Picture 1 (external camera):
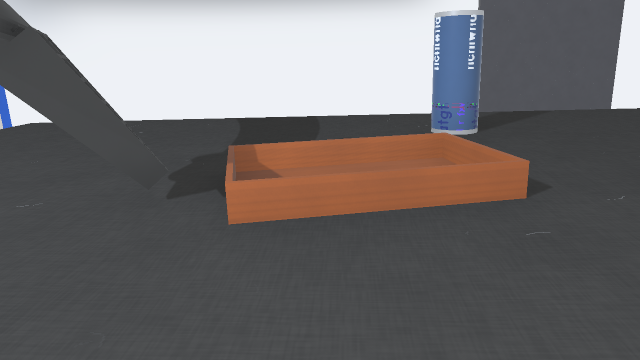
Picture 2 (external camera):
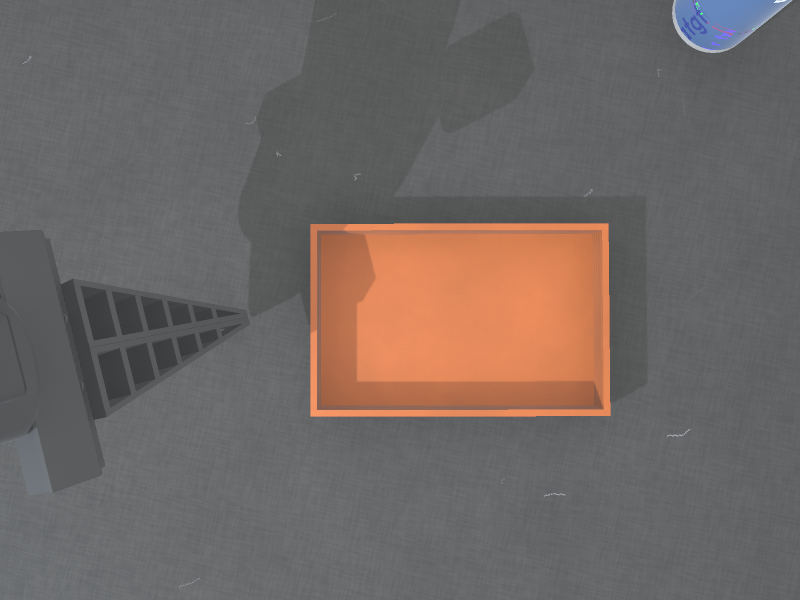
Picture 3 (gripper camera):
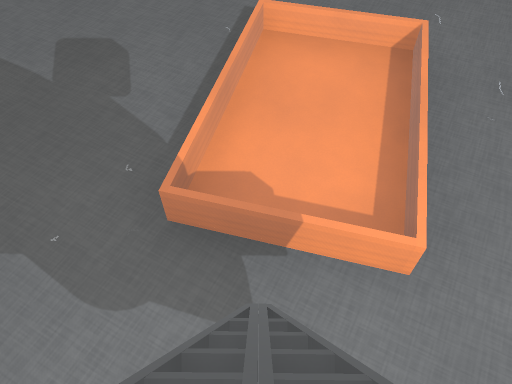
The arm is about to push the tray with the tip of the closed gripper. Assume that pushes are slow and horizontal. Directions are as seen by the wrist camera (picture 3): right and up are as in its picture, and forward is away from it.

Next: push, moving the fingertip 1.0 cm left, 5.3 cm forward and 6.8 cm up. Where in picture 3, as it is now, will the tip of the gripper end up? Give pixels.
(239, 160)

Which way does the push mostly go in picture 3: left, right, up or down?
up

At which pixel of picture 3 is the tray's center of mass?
(316, 112)

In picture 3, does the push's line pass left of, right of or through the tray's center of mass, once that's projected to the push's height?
Left of it

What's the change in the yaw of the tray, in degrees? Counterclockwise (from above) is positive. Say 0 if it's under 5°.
-12

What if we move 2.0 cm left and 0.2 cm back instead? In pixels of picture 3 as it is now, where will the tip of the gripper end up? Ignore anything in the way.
(205, 328)

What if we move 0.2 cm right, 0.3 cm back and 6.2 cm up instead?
(264, 163)
